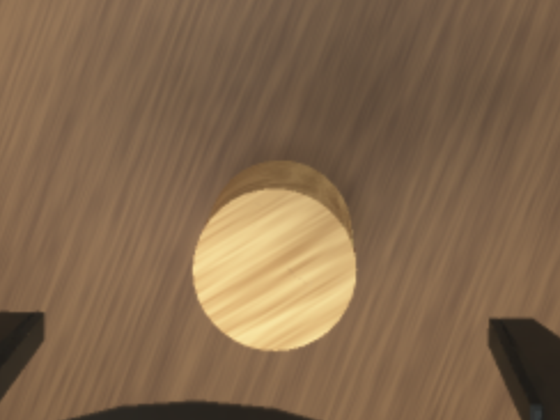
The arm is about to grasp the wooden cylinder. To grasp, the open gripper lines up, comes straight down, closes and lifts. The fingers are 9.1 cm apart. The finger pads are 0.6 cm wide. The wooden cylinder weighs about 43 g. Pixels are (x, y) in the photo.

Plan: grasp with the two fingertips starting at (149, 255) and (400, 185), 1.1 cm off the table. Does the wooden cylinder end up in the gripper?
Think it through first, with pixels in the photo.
Way in: clear.
The fingers overlap it by 2.3 cm from their tips.
Width at the pads: 5.0 cm
Once gripped, the pads press on it about 10° from head-on.
Weight: about 43 g
Center of mass: (277, 249), 0.8 cm horizontally from the middle of where it's gripped
The pads can hold that.
Answer: Yes.
